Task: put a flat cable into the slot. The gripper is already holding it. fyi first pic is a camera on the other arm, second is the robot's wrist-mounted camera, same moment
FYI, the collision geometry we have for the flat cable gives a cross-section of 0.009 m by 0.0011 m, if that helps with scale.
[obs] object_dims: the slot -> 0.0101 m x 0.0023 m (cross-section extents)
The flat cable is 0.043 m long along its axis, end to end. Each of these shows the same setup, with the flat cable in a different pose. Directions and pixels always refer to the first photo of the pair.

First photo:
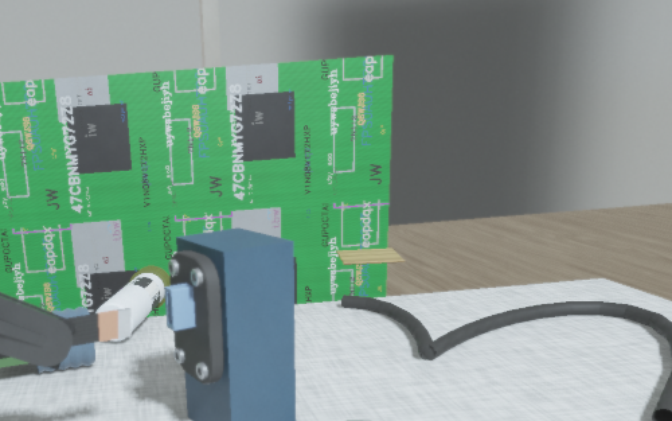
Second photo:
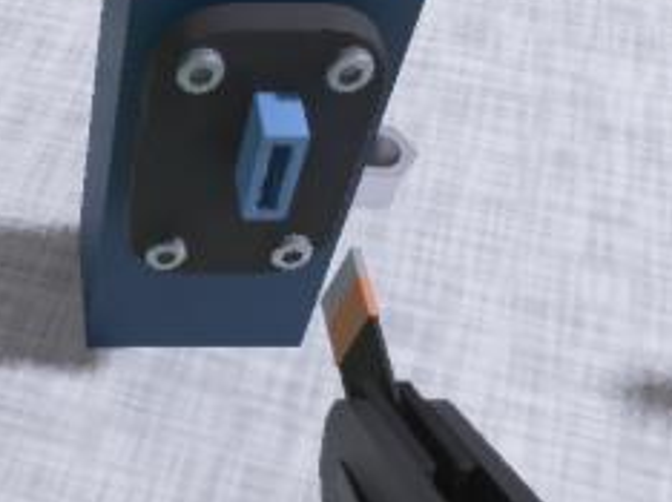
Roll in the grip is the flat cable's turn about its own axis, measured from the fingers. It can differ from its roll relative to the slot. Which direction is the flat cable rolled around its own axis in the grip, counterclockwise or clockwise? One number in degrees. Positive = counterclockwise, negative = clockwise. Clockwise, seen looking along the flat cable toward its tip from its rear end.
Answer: -8.8

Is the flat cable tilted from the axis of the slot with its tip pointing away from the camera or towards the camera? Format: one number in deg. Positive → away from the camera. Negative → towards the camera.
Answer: 1.2

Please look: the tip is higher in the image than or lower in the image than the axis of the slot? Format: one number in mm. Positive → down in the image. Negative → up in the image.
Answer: 1.7
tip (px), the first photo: [130, 322]
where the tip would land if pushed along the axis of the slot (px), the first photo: [176, 313]

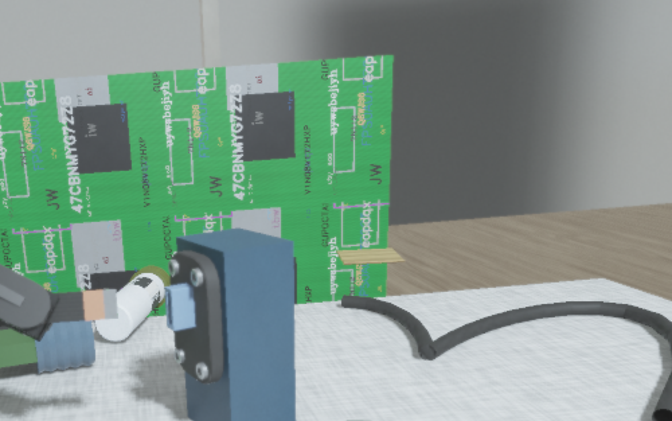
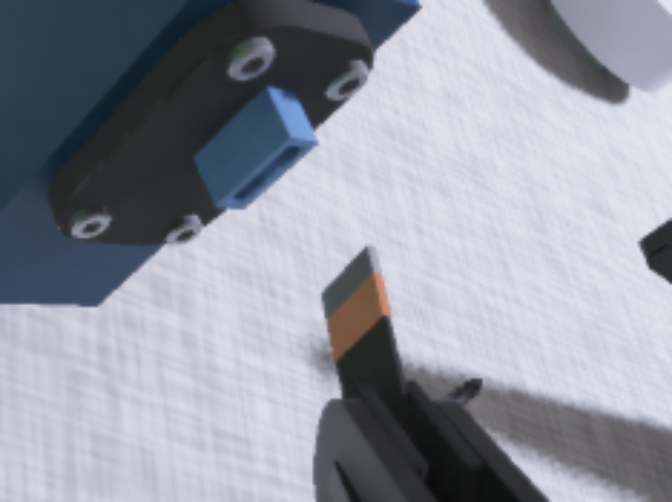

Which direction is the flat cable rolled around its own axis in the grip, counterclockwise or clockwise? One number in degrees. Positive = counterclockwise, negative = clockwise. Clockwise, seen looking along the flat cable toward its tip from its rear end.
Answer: -20.3

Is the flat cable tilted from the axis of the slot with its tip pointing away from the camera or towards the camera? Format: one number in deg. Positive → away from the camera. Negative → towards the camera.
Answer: -20.2

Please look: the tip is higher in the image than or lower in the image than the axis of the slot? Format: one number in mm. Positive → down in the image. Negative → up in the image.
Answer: -4.5
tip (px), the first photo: [117, 303]
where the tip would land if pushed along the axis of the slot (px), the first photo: [167, 294]

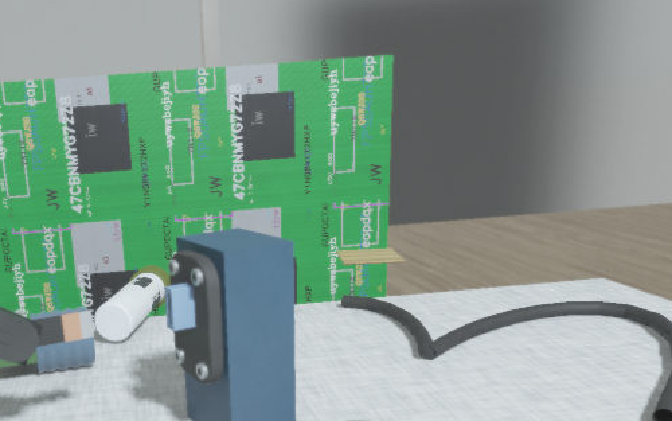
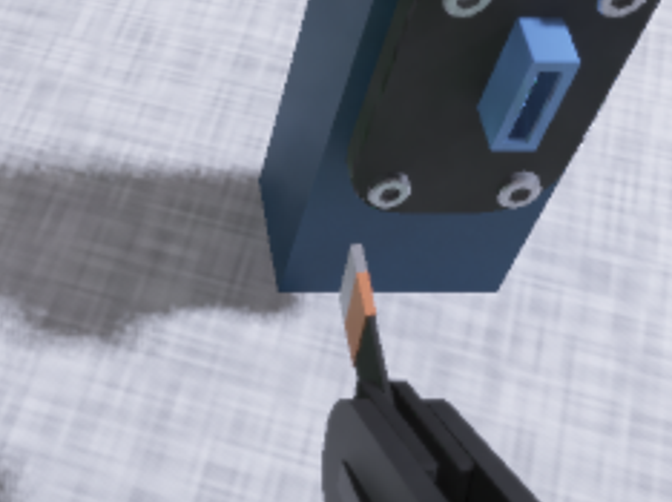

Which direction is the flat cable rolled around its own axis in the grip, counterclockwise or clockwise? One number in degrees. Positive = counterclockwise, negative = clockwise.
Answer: 5.8

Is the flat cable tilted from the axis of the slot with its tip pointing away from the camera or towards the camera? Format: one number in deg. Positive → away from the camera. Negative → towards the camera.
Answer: -0.2

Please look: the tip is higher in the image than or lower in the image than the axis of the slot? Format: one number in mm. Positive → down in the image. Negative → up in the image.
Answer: 0.0
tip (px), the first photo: [91, 323]
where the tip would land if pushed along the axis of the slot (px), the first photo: [143, 313]

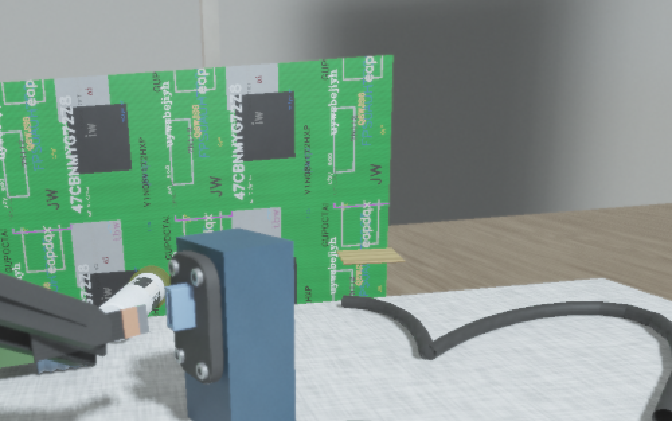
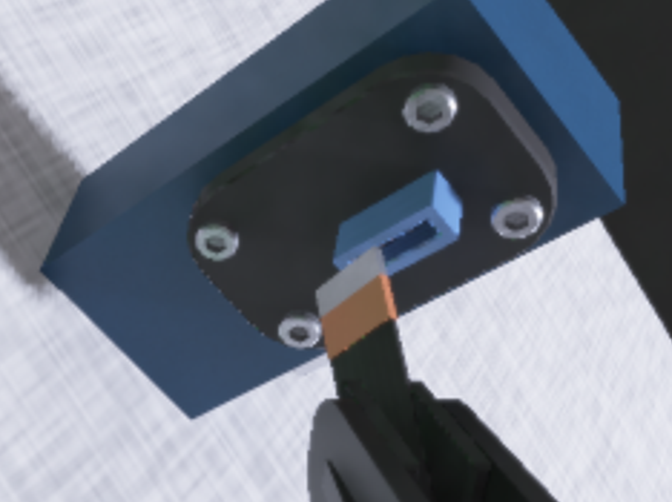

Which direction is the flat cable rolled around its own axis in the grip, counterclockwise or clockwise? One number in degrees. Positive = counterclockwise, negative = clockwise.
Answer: -31.1

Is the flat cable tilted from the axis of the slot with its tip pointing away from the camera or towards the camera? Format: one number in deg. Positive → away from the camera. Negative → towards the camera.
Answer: 20.9

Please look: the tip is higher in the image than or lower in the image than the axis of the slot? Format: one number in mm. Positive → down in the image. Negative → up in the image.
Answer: 1.5
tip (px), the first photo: [146, 318]
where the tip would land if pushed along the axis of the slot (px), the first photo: [164, 314]

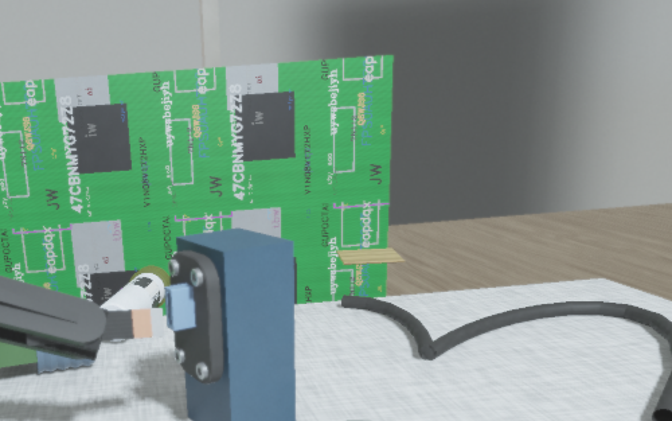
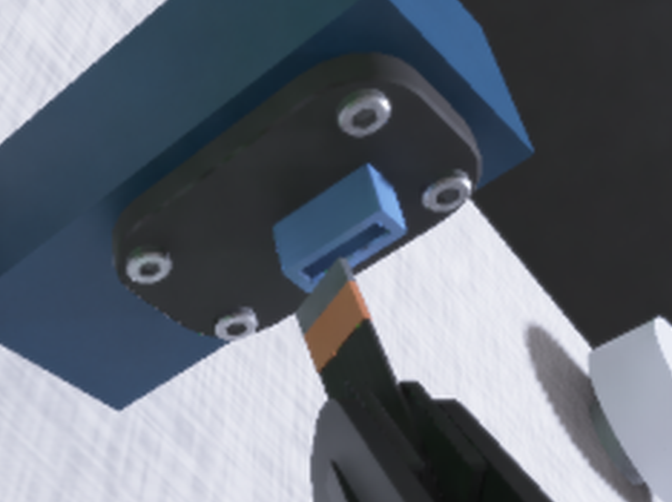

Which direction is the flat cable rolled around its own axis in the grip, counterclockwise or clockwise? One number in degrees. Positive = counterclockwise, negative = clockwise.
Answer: -22.2

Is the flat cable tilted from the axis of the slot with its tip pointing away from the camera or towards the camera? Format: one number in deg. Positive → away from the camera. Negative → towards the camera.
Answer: -0.2

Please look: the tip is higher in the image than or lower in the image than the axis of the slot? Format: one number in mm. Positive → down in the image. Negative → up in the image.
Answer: 3.7
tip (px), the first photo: [162, 322]
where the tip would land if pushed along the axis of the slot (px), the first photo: [169, 320]
